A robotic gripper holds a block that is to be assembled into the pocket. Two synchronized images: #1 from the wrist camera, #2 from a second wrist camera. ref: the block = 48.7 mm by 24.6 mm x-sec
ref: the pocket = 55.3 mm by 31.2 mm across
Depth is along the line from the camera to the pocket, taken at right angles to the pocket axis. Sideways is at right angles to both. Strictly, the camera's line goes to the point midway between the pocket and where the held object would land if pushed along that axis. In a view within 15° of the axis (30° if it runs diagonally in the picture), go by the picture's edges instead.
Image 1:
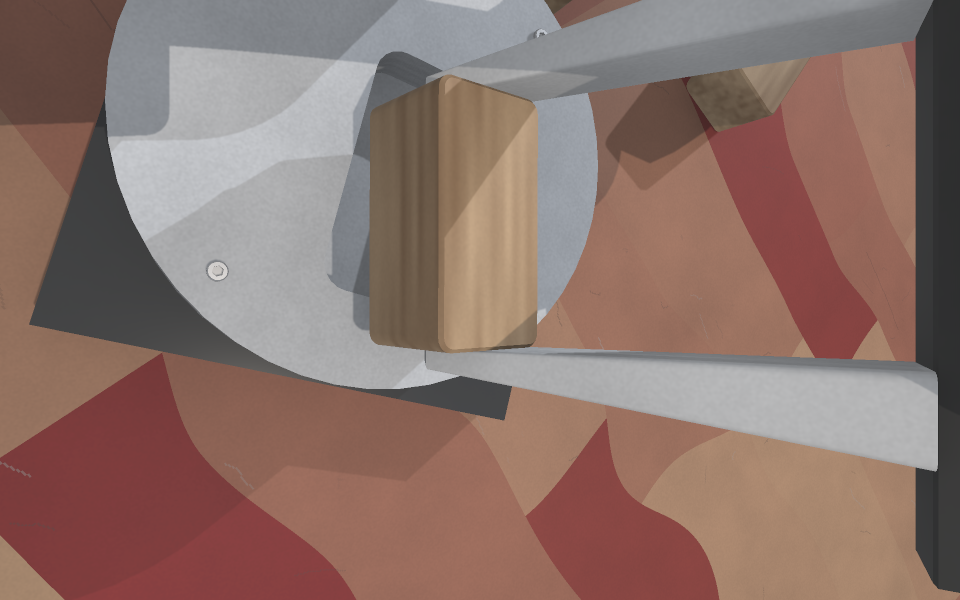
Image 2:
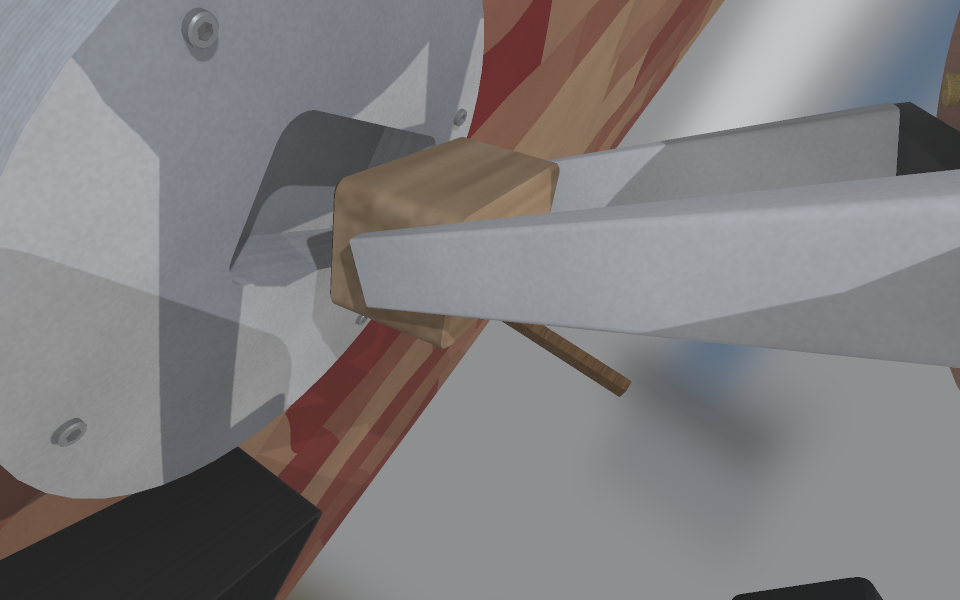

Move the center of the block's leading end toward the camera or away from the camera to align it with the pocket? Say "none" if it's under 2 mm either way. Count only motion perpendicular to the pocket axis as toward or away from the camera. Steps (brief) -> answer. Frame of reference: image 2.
Image 2: leading end at [403, 210], pocket at [351, 200]
Image 1: leading end at [417, 230], pocket at [417, 184]
Let g be the gap along the axis, d the offset away from image 2's camera, and s the offset downward in image 2
s ≈ -3.9 mm
In image 2 it looks 10.0 mm out along the axis: 0.9 g + 0.44 d + 0.01 s = 10.0
In image 1 it looks -4.2 mm out along the axis: 0.41 g - 0.79 d - 0.46 s = -4.2
Solving: g = 5.9 mm, d = 10.7 mm
So: Toward

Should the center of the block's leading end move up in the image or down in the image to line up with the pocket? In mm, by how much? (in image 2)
Down, 3.9 mm

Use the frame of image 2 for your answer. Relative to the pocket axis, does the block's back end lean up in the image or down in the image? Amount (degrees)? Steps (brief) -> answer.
Leading end at [403, 210]
10 mm back along its center line: [445, 225]
If it were straight, that would be at [442, 235]
The difference has a component of 10.1 px up in the image
At about 4.92 px/mm, that's 10.1 / 4.92 = 2.1 mm
Its back end leans asin(2.1 / 10) = 12° that way, so its leading end points down in the image
So: Up, 12°

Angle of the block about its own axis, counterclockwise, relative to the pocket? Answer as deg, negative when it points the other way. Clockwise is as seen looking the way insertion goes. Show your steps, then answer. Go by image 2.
Across its leading end, its midline runs from [398, 260] to [409, 156]
Matched to the pocket, that would run from [391, 263] to [416, 155]
So it's rolled about 15° counterclockwise
So: 15

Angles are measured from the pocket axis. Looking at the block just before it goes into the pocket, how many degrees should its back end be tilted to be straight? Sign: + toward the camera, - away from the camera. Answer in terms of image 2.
-7°

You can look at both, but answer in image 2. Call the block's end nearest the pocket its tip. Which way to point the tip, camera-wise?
Toward the camera.
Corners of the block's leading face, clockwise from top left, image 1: [371, 109], [459, 130], [459, 337], [370, 341]
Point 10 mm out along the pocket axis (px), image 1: [434, 175]
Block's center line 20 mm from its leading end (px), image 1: [478, 221]
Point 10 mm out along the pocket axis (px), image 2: [392, 227]
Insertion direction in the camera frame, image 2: [-0.83, -0.53, 0.19]
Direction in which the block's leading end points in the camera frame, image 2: [-0.89, -0.33, 0.30]
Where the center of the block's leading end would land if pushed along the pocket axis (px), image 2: [381, 196]
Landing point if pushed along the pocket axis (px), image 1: [408, 232]

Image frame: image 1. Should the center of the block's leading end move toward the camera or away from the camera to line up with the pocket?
Away

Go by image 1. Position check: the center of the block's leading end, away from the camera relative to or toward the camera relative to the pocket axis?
Toward
